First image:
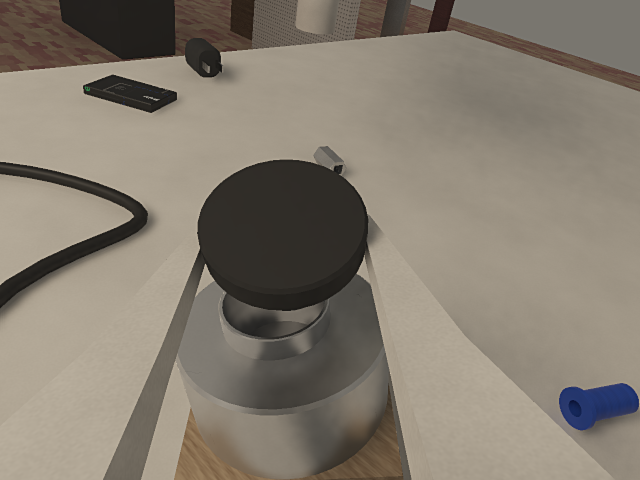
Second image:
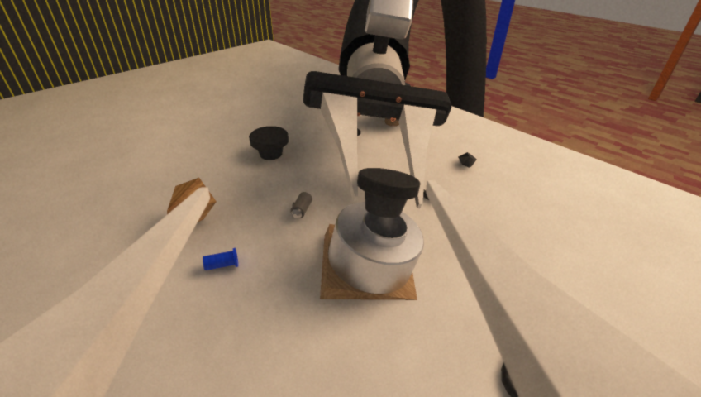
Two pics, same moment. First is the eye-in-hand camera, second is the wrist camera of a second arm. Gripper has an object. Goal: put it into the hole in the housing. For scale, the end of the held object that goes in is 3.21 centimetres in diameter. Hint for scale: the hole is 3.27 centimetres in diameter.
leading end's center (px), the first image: (288, 272)
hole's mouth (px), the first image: (273, 299)
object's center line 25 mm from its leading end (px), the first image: (283, 221)
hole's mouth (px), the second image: (386, 222)
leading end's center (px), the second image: (382, 210)
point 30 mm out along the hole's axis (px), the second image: (397, 191)
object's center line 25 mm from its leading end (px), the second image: (389, 178)
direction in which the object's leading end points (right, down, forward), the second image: [-0.15, 0.93, 0.32]
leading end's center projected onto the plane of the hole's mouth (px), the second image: (379, 221)
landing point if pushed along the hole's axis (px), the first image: (291, 298)
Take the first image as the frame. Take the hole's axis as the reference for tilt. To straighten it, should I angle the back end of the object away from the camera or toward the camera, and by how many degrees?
Away from the camera, 19 degrees
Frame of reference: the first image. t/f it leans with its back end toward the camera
true
